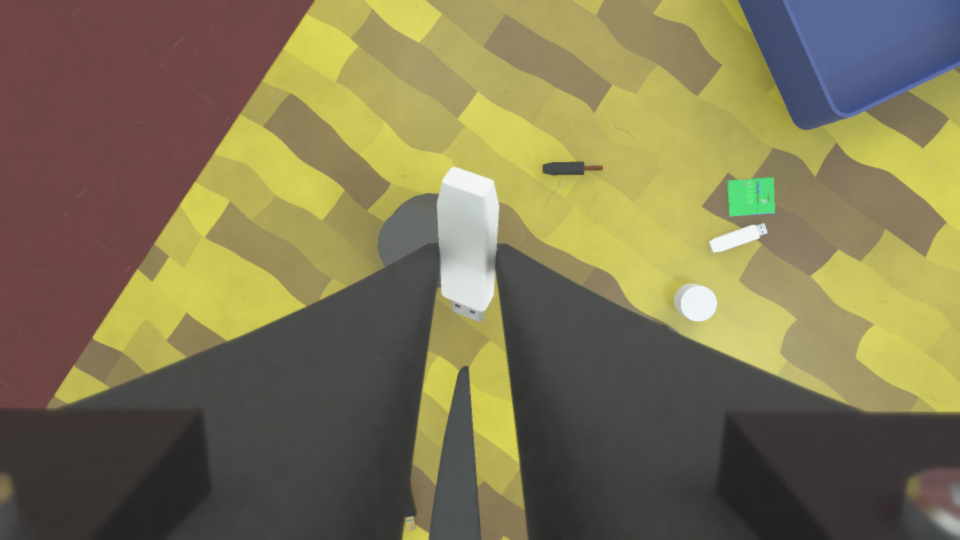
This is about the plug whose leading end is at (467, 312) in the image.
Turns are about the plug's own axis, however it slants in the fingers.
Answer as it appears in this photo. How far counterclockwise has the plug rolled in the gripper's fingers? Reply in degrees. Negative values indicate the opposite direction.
-25
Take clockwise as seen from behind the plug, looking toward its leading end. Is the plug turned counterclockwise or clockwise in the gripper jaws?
clockwise
